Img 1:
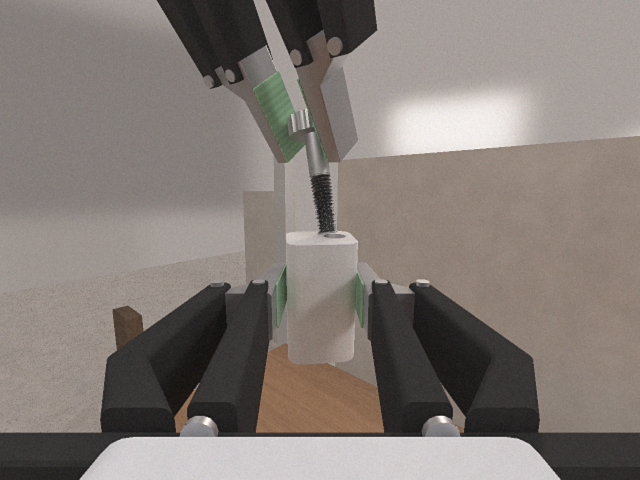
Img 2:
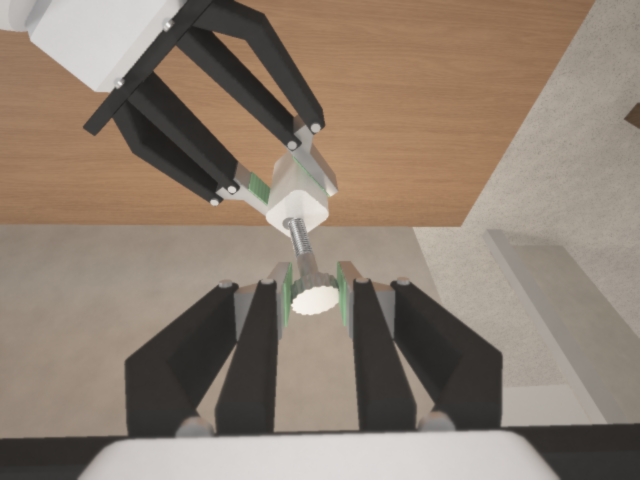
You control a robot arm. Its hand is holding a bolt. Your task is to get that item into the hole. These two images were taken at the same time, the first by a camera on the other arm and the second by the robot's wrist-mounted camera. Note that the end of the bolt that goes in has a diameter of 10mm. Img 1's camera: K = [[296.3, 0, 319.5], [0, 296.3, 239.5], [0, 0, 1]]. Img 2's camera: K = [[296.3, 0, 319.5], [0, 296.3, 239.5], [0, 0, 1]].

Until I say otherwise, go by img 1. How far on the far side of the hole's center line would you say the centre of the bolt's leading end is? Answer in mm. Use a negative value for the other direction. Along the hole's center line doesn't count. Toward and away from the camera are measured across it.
1

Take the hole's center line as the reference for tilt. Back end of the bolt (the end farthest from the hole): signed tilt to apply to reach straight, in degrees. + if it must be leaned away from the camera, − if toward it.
-9.6°

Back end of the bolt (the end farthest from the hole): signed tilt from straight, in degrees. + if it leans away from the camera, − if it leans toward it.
9.6°
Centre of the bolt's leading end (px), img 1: (327, 233)
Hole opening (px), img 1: (334, 236)
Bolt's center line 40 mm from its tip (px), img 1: (316, 147)
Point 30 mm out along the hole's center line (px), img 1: (335, 170)
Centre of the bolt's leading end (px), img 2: (296, 223)
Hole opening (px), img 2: (291, 224)
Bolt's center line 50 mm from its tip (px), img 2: (315, 295)
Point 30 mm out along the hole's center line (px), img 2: (288, 262)
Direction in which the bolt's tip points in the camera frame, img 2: [-0.23, -0.72, 0.66]
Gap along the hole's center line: 1 mm
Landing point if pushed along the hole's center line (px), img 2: (296, 222)
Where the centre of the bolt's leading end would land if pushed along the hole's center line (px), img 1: (327, 235)
